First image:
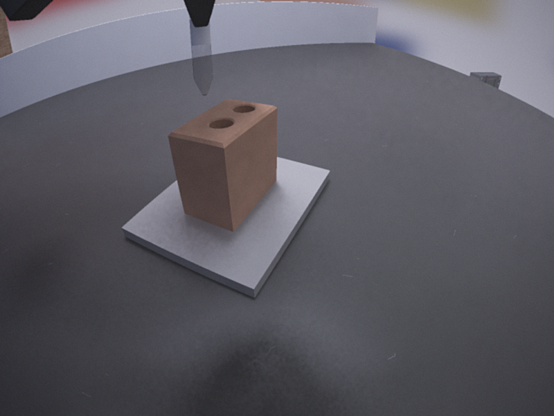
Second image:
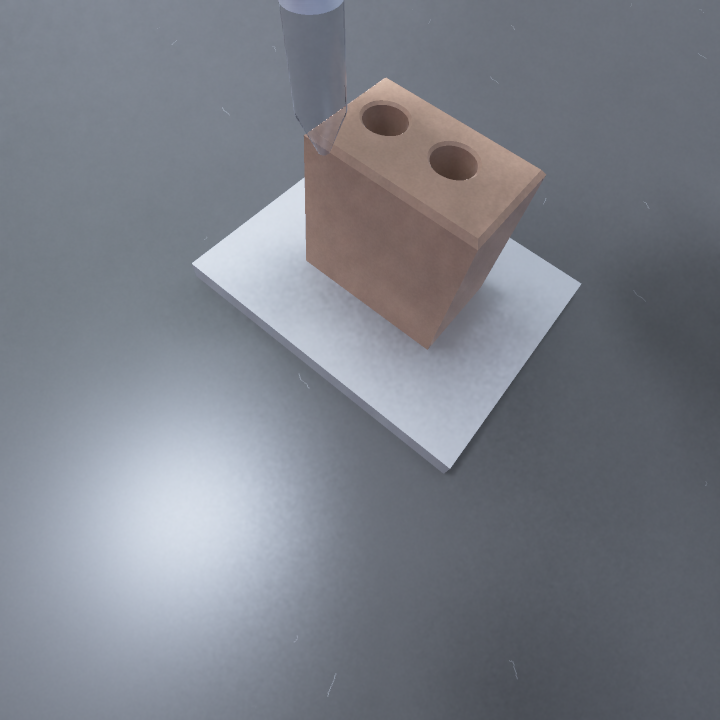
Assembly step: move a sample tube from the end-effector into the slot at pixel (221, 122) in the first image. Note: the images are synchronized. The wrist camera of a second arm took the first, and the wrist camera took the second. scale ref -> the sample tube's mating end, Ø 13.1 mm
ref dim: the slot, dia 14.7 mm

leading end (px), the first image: (204, 94)
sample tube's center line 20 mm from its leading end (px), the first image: (202, 66)
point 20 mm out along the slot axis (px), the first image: (218, 90)
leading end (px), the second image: (324, 151)
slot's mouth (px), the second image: (454, 160)
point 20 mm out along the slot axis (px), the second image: (476, 95)
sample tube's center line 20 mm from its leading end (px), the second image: (317, 75)
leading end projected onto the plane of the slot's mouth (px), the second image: (323, 169)
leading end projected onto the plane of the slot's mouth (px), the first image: (205, 103)
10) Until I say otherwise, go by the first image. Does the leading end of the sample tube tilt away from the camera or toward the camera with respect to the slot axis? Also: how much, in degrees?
toward, 5°
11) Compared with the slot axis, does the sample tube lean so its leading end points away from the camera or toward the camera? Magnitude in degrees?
toward, 5°
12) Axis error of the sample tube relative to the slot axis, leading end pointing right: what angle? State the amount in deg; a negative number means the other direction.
-1
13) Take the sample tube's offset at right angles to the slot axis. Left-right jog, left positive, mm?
-8.6 mm
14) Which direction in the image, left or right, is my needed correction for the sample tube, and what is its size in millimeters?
Right, 8.6 mm
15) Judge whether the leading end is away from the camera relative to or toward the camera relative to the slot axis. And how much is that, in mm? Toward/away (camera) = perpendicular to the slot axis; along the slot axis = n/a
away, 38.2 mm
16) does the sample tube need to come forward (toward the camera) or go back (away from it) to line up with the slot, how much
forward, 38.2 mm
